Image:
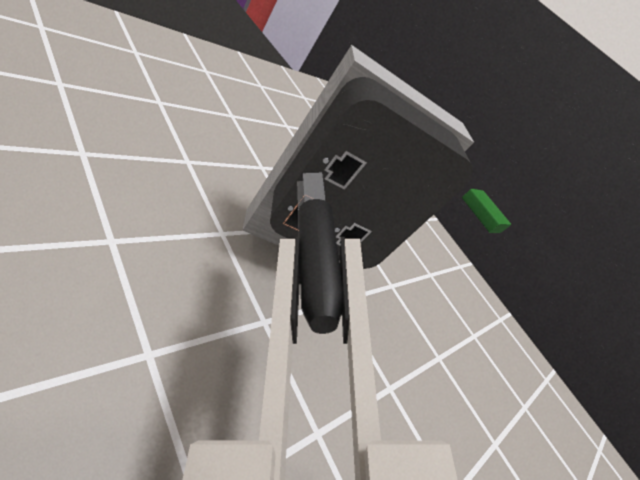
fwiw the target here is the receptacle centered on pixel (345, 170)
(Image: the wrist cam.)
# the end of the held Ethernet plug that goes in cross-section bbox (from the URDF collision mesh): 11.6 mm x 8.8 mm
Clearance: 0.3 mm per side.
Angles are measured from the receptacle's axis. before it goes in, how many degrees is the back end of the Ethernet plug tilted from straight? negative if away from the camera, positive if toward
-2°

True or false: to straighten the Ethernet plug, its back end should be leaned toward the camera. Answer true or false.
true

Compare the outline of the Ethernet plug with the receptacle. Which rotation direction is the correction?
Clockwise

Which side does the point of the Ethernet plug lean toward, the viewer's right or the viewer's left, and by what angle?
The viewer's left, 3°

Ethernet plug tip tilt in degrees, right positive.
-3

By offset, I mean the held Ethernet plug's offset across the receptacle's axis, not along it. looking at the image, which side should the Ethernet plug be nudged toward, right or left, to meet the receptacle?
right
